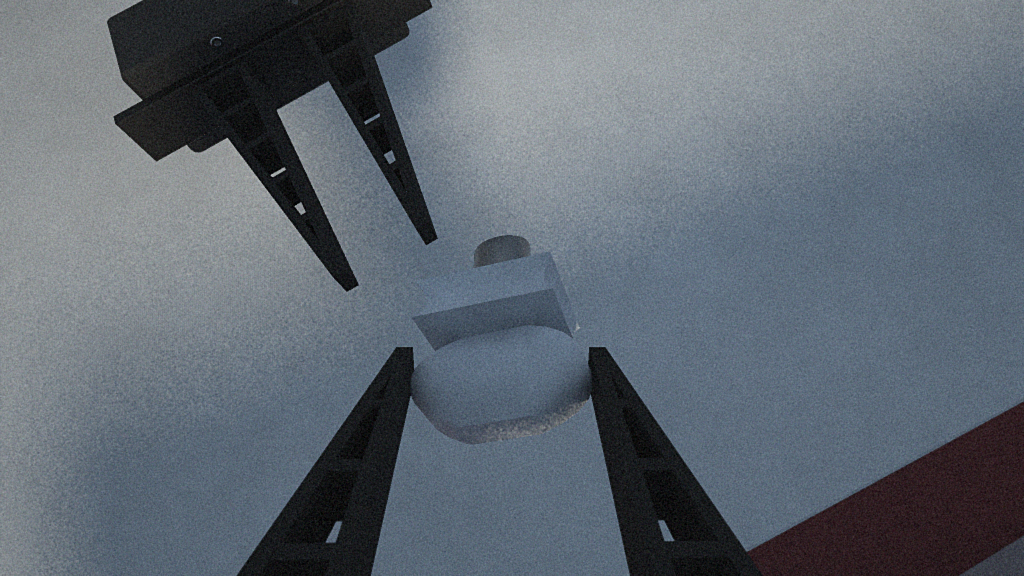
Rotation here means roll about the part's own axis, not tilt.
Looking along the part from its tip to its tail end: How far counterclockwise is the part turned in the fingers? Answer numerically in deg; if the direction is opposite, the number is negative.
-18.3
